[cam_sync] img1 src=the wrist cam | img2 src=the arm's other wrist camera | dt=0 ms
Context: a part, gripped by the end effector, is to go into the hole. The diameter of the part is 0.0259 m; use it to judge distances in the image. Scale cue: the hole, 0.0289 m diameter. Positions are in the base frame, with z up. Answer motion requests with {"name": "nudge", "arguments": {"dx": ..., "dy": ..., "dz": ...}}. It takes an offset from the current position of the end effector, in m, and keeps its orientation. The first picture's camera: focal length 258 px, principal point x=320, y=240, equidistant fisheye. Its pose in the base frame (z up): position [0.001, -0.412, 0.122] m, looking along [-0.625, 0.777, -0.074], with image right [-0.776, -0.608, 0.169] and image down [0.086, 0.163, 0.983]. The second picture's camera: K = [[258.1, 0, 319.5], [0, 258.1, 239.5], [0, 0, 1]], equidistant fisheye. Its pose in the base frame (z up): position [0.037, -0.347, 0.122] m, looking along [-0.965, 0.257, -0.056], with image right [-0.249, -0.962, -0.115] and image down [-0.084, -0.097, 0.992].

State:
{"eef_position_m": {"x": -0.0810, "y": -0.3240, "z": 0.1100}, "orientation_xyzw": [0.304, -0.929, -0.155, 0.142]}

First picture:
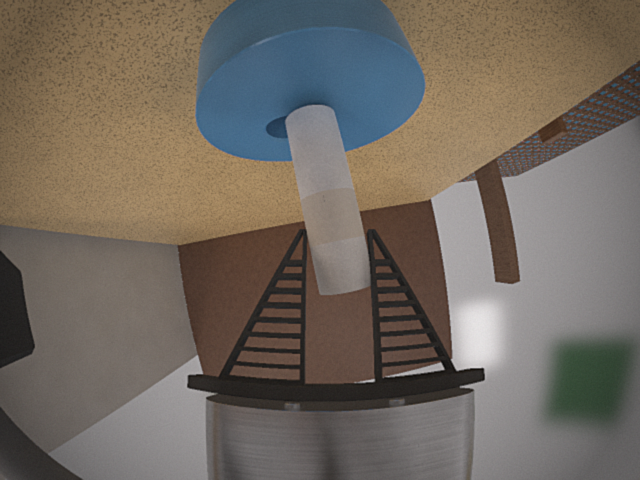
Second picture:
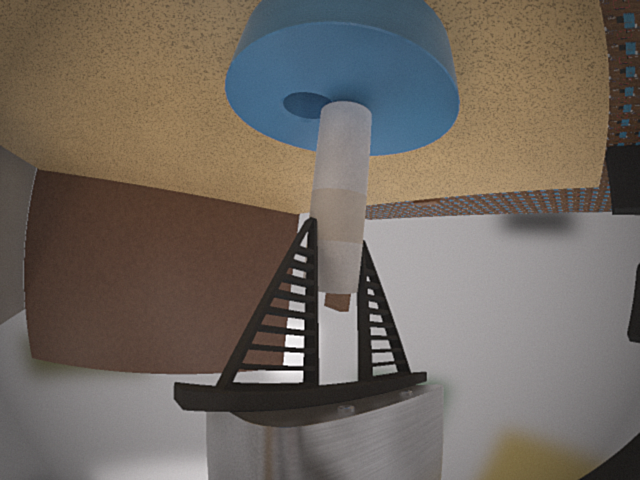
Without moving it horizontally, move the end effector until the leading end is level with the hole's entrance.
{"name": "nudge", "arguments": {"dx": 0.0000, "dy": 0.0000, "dz": -0.0051}}
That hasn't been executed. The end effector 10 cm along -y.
{"name": "nudge", "arguments": {"dx": 0.0000, "dy": -0.1000, "dz": 0.0000}}
